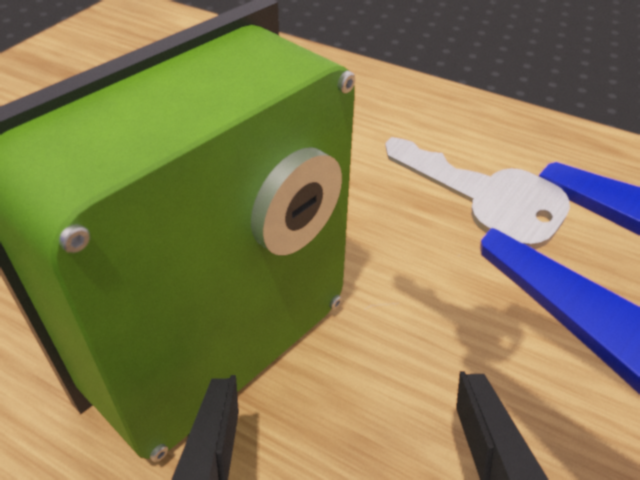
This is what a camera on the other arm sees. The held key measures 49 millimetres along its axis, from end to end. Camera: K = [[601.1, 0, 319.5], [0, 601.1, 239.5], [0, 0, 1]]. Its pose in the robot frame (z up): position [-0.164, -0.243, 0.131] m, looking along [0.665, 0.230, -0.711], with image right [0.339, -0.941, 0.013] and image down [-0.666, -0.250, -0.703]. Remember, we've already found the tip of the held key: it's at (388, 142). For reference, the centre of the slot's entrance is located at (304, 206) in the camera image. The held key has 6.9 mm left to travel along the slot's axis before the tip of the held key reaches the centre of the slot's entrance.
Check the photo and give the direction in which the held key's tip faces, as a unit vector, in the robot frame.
[0.33, 0.94, 0.03]
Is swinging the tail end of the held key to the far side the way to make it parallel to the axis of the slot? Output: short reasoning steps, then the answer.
If it were straight, the held key would be seen about 63° from end-on
It's seen about 67° from end-on
Its tail end leans 67 - 63 = 4° to the far side, so its tip points to the near side
Answer: no
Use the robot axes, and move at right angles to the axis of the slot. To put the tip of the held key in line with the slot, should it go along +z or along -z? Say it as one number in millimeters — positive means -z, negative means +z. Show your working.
Move toward the bottom of the picture ≈ 26.2 mm, along [-0.66, 0.28, -0.69]
Move to the far side ≈ -10.1 mm, along [0.64, -0.27, -0.72]
z: 26.2 × -0.69 + -10.1 × -0.72 = -10.8 mm
Answer: 10.8
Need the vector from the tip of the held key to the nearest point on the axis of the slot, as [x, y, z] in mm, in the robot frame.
[-23.8, 10.1, -10.9]
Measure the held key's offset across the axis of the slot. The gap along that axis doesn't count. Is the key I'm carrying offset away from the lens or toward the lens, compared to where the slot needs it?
It's offset away from the lens.
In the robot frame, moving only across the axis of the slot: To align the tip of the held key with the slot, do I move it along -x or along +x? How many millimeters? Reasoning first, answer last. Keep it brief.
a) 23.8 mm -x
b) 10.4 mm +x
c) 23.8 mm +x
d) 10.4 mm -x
Move toward the bottom of the picture ≈ 26.2 mm, along [-0.66, 0.28, -0.69]
Move to the far side ≈ -10.1 mm, along [0.64, -0.27, -0.72]
x: 26.2 × -0.66 + -10.1 × 0.64 = -23.8 mm
Answer: a
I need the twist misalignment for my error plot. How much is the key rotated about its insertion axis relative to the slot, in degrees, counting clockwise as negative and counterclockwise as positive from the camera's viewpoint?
11°
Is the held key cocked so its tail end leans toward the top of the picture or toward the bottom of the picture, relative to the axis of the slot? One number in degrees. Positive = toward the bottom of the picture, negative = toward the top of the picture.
-1
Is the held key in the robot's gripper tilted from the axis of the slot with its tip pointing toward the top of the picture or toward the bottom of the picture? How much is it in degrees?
1° down
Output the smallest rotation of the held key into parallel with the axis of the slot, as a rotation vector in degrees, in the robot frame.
[-2, 1, -4]
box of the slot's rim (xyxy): [291, 194, 316, 219]
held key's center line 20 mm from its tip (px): (452, 174)
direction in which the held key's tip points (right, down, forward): [-0.78, -0.48, 0.41]
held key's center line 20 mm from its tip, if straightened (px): (449, 174)
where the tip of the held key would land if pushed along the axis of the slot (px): (368, 132)
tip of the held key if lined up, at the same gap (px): (323, 218)
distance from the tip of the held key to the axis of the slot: 28.1 mm
